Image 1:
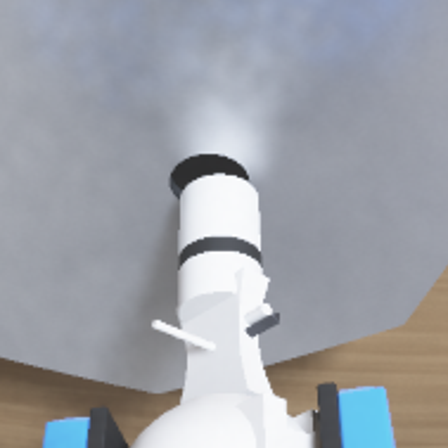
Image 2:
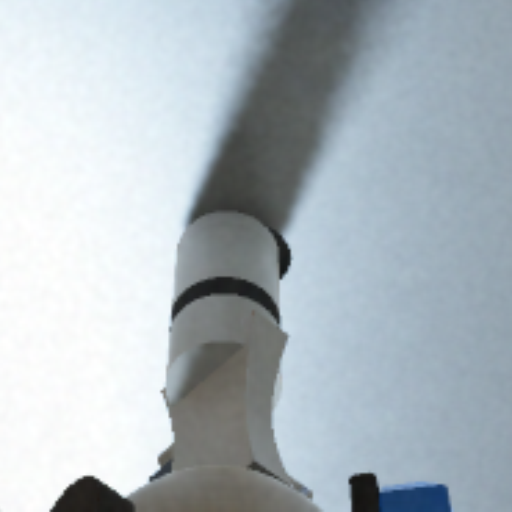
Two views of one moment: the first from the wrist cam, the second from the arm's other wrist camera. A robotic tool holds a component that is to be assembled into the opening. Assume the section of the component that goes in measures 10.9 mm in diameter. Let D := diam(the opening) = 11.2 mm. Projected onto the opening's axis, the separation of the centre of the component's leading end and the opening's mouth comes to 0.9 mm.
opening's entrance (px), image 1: x=209, y=182
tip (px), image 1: x=219, y=197
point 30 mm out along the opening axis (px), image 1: x=205, y=356
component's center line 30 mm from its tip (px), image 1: x=222, y=388
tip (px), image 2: x=227, y=251
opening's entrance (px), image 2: x=239, y=258
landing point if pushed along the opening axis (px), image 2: x=227, y=244
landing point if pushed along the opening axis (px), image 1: x=219, y=193

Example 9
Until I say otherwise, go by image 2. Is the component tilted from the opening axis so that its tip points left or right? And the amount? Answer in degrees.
right, 1.2°

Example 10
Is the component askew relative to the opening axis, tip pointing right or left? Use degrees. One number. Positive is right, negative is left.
1.2

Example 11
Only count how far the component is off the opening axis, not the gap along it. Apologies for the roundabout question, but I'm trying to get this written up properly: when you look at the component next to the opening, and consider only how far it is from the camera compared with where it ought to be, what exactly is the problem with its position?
It's too close to the camera

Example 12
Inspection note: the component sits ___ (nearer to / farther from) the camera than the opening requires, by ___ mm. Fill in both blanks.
Nearer to, 2.0 mm

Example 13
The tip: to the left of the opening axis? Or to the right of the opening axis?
left

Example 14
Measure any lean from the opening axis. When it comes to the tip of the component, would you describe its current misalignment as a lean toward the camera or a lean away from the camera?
Away

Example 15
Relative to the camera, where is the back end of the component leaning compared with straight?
Toward the camera

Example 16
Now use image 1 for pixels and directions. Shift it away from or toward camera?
Toward

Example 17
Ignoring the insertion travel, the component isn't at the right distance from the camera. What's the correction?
Bring it closer to the camera.

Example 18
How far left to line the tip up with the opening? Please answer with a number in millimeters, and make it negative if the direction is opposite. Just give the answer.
1.4

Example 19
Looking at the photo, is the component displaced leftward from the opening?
No
